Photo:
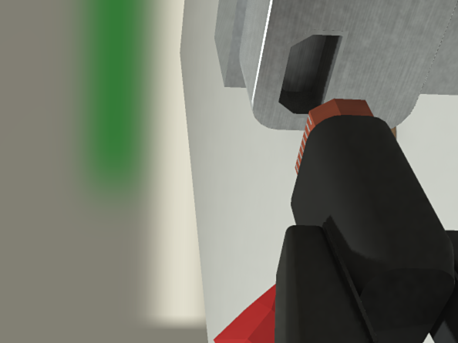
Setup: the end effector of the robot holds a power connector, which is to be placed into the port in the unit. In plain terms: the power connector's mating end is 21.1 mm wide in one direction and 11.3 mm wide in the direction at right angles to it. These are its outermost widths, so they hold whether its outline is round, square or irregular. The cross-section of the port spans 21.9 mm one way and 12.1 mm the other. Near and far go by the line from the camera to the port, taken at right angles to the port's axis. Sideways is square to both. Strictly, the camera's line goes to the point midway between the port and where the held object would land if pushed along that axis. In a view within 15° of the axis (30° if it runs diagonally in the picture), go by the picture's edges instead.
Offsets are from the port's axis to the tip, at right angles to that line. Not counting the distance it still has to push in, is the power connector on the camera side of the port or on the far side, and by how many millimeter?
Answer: On the far side, 1 mm.
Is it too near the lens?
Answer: No
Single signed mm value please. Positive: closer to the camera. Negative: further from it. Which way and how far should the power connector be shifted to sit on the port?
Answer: 1
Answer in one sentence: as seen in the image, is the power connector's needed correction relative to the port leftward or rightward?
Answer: Its needed correction is rightward.
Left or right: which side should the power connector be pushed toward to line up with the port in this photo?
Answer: right
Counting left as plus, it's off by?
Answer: 1 mm
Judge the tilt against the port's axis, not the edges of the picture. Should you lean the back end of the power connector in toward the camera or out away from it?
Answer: away
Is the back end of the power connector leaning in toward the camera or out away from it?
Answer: toward
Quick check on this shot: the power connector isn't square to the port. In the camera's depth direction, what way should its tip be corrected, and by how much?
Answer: Toward the camera, 2°
